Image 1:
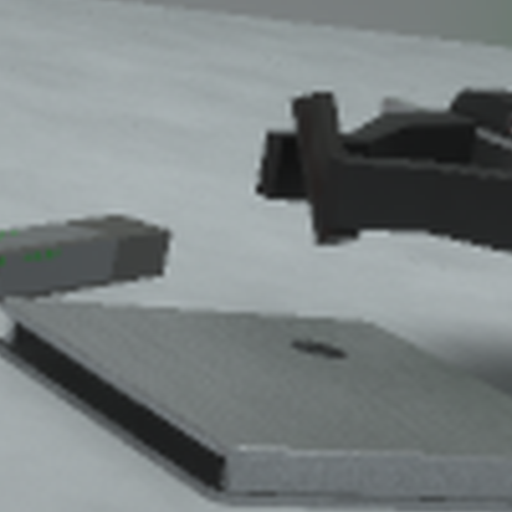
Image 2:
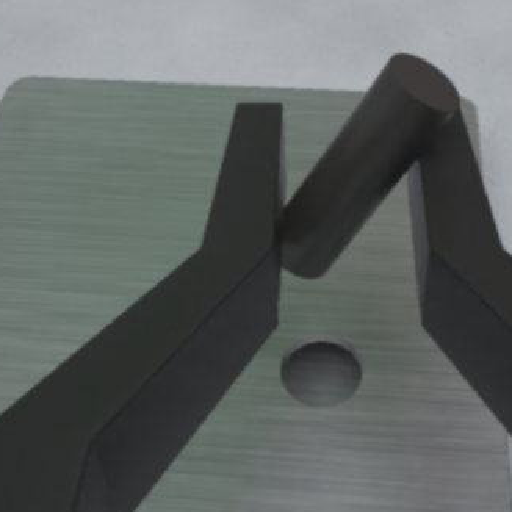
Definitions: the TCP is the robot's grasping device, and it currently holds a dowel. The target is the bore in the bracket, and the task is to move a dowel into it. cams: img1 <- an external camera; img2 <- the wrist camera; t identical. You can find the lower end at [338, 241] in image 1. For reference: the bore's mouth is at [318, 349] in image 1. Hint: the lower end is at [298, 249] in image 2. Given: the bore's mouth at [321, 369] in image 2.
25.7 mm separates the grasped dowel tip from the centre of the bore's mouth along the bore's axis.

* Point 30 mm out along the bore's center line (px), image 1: [344, 219]
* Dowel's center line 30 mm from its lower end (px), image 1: [314, 110]
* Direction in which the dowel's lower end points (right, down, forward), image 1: [0.15, 0.94, -0.30]
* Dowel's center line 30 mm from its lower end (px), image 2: [412, 97]
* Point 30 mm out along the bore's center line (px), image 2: [320, 246]
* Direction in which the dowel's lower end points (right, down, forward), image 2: [-0.48, 0.71, 0.51]
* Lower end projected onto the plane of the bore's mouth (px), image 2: [302, 352]
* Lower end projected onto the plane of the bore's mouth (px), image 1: [315, 353]
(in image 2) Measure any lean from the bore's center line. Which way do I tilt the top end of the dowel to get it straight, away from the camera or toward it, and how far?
Toward the camera, 3.9 degrees
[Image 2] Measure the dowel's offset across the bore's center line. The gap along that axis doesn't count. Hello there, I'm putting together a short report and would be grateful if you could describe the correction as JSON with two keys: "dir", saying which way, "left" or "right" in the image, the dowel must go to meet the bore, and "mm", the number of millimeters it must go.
{"dir": "right", "mm": 2.9}
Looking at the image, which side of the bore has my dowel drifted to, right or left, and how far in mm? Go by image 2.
Left, 2.9 mm
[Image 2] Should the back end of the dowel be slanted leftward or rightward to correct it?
It should be slanted leftward.
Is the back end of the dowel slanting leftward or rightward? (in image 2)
It slants rightward.
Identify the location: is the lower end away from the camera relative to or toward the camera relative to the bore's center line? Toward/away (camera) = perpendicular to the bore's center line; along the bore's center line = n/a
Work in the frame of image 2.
Away
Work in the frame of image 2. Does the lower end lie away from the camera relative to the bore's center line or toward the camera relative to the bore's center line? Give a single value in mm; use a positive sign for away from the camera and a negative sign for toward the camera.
3.1
